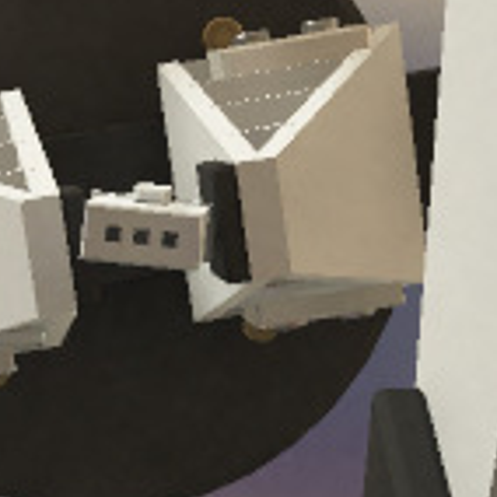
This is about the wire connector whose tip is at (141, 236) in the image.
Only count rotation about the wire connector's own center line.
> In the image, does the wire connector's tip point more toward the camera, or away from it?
toward
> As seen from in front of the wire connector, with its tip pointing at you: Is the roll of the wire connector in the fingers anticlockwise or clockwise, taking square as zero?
clockwise
